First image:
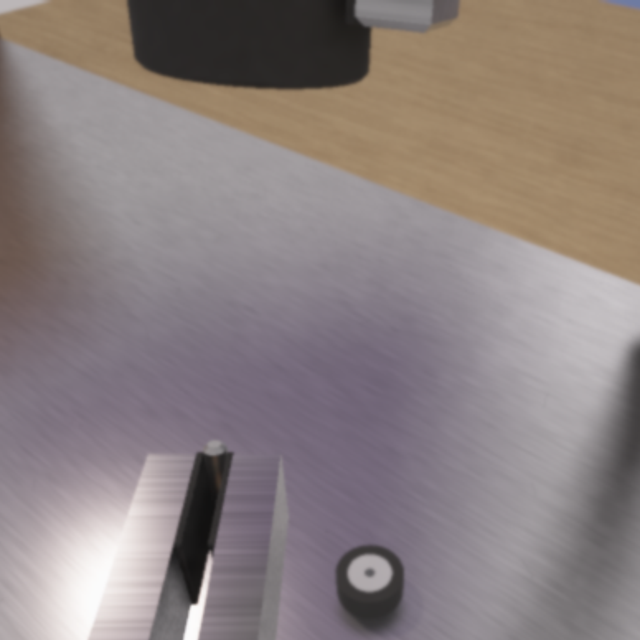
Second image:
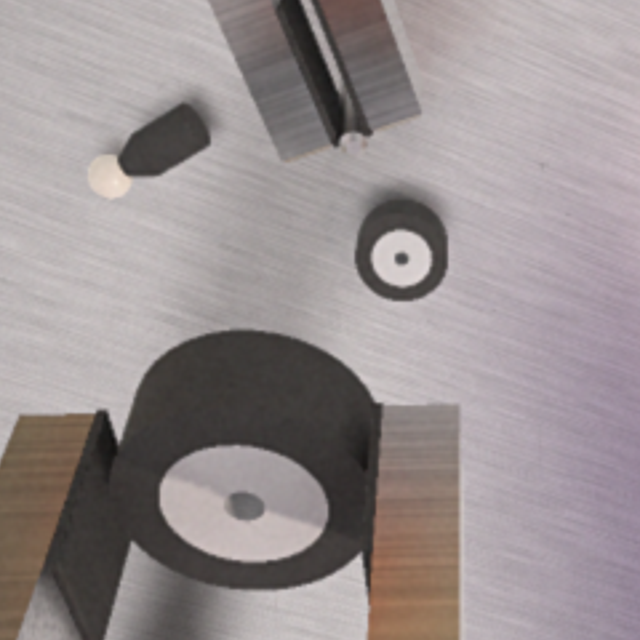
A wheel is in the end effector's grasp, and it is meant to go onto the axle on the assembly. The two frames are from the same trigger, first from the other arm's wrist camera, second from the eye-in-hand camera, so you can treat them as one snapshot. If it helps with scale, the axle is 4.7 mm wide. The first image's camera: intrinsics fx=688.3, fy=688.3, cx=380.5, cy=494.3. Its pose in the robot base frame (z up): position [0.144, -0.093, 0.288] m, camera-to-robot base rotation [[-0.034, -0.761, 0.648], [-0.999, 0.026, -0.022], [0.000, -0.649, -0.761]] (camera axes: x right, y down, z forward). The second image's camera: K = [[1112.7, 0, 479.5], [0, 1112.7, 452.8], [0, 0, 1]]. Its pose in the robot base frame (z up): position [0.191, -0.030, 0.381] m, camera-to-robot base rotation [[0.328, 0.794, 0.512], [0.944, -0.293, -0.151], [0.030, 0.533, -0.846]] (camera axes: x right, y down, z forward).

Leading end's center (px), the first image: (255, 69)
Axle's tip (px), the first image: (214, 443)
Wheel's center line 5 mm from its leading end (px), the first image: (253, 26)
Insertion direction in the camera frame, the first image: [-0.01, 0.80, 0.60]
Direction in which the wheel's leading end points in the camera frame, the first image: [-0.07, 0.78, 0.63]
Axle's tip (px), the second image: (353, 148)
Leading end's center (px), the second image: (260, 423)
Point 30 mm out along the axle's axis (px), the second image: (354, 247)
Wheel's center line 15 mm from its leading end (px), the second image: (244, 505)
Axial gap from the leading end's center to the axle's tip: 0.0625 m
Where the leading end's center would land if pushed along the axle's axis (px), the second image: (279, 178)
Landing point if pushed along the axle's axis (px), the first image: (287, 441)
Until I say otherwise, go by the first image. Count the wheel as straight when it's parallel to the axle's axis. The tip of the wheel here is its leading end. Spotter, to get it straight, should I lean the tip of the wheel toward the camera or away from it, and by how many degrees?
Toward the camera, 3°
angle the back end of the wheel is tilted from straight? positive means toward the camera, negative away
+3°
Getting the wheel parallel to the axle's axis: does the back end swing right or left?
Left
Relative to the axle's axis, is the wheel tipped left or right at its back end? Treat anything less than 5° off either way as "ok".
ok
